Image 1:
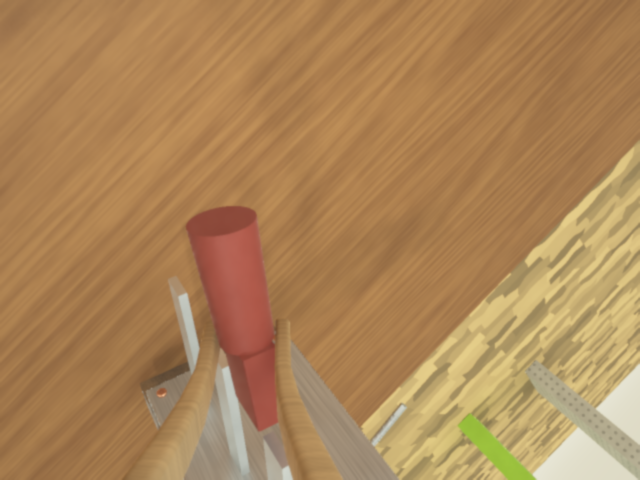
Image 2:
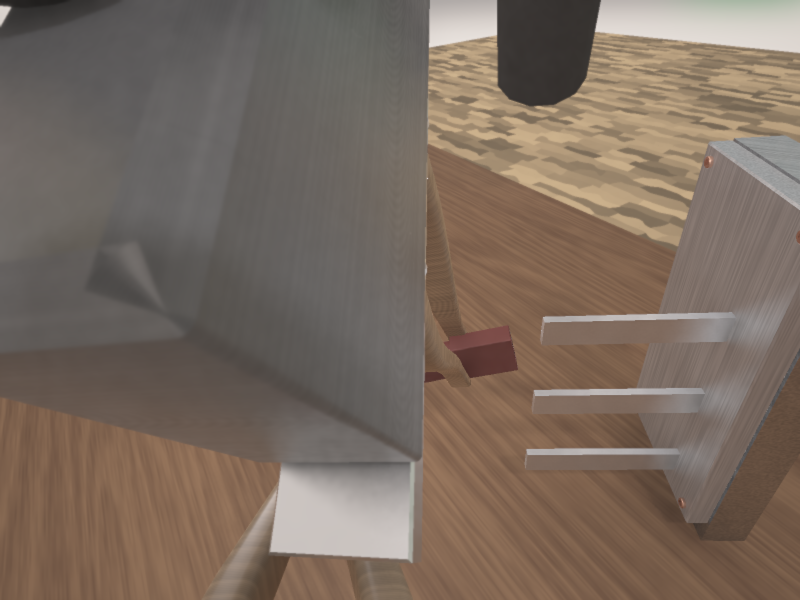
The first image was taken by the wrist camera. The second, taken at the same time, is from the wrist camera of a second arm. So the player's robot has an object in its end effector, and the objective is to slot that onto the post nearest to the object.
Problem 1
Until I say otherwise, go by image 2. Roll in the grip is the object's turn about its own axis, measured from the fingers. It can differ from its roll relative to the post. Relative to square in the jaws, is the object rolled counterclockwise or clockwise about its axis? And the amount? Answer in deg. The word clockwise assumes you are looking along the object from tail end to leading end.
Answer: 26° counterclockwise
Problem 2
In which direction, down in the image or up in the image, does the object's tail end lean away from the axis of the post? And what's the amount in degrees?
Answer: 9° down
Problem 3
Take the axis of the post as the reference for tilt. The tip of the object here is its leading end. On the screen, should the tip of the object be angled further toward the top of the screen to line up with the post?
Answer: No
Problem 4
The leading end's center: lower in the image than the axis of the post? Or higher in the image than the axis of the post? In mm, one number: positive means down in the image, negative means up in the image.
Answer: 5.6
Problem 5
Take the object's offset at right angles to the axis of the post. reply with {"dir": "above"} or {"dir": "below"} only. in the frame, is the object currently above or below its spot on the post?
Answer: {"dir": "below"}
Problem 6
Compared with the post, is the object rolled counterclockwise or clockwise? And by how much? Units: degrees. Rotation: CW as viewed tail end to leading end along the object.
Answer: 2° clockwise
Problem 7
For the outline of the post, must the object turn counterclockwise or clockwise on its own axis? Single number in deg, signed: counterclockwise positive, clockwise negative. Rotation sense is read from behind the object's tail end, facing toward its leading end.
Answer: 2
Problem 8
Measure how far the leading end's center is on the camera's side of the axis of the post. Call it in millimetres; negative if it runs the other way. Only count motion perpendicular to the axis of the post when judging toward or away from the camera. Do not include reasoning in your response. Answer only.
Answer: -4.9
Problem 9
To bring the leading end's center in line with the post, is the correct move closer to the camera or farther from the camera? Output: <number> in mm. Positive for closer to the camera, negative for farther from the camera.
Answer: 4.9
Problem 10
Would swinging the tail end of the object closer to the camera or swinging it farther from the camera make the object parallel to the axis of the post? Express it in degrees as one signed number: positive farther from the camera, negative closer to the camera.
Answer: -9
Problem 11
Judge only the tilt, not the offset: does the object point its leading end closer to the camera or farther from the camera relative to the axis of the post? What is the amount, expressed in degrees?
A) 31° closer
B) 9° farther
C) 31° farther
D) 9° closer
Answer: D
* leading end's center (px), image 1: [261, 406]
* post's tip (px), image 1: [277, 449]
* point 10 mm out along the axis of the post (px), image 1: [275, 427]
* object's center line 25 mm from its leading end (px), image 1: [244, 325]
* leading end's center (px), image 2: [513, 347]
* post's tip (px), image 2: [542, 331]
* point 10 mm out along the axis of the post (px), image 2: [513, 331]
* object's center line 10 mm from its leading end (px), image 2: [485, 352]
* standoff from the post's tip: 9.4 mm
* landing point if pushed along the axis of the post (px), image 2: [540, 347]
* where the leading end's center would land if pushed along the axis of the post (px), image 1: [264, 427]
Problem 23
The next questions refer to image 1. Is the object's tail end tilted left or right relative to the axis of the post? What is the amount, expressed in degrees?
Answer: 4° left
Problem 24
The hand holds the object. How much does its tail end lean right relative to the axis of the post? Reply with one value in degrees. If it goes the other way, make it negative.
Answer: -4
